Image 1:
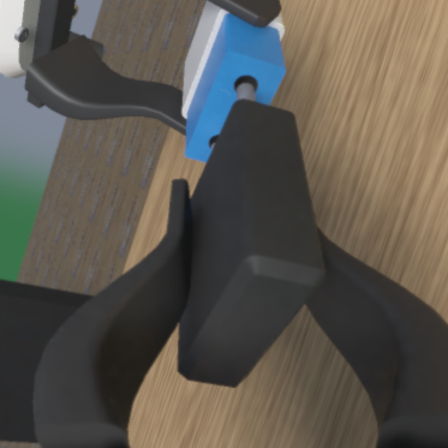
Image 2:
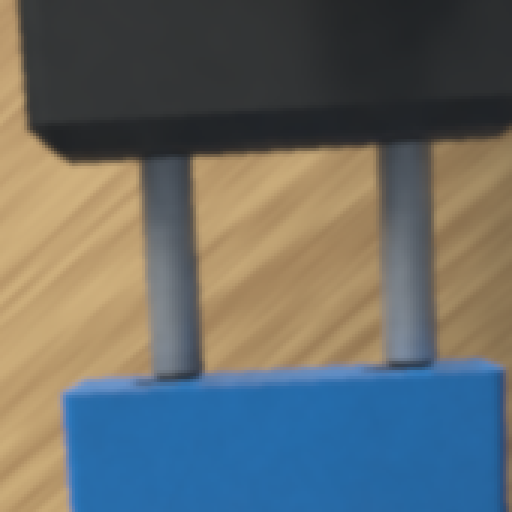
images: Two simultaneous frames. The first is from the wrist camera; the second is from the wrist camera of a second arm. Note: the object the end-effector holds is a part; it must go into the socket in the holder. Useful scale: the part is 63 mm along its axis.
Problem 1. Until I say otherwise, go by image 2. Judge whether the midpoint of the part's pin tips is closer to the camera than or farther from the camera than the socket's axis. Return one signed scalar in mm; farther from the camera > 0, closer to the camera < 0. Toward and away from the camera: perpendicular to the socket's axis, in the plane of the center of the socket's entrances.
0.3
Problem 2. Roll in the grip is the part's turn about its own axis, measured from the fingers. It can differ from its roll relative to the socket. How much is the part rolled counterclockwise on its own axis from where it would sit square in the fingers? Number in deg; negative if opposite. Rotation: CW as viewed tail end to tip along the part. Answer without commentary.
-23
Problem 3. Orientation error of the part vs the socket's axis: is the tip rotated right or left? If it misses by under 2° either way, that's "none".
none
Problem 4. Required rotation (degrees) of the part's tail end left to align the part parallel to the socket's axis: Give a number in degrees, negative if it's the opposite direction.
0
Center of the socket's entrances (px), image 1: x=232, y=115
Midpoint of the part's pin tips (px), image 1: x=231, y=119
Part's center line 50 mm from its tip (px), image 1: x=240, y=277
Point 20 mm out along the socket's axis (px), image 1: x=234, y=168
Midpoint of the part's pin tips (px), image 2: x=293, y=372
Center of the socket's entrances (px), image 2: x=281, y=375
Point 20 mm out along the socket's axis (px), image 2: x=269, y=121
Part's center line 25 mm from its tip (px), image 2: x=279, y=53
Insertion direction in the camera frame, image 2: [0.06, 0.98, 0.18]
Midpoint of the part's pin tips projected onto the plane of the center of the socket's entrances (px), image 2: x=294, y=374
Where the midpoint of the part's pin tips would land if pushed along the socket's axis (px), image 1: x=231, y=119
